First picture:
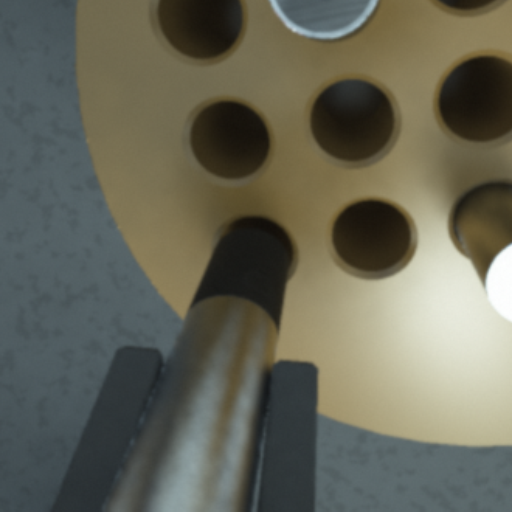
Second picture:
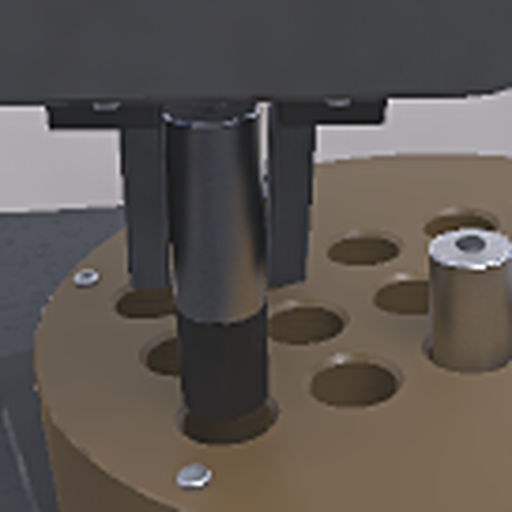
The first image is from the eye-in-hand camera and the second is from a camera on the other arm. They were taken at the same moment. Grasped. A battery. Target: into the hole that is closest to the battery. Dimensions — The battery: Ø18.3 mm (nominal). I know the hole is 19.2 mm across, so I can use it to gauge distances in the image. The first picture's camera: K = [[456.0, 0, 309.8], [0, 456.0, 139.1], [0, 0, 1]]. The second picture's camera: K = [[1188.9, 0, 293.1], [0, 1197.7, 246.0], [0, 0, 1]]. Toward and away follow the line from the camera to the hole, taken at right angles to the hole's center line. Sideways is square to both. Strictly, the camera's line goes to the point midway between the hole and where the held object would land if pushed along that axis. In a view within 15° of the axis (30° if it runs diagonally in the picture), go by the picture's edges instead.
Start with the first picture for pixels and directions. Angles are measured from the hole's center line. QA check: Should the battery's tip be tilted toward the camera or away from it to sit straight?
The tip should be tilted 4° away from the camera.
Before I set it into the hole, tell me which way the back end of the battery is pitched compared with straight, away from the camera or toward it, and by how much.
Away from the camera by 4°
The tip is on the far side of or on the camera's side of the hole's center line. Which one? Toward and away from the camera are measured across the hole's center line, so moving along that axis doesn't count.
camera's side
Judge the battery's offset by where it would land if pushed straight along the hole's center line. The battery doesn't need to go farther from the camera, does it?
Yes, it does.
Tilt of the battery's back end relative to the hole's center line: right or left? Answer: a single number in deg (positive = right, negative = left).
+4
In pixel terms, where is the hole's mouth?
[254, 254]
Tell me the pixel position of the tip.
[251, 261]
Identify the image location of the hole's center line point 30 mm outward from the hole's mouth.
[221, 335]
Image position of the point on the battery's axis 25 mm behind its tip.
[228, 340]
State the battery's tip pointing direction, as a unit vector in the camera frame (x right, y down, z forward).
[0.05, -0.34, 0.94]
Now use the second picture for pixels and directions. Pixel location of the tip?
[225, 393]
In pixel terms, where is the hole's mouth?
[227, 414]
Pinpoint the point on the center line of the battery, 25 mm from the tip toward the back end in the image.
[220, 291]
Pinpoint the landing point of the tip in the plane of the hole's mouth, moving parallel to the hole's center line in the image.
[227, 412]
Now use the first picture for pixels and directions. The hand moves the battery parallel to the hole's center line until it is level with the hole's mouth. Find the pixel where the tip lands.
[255, 251]
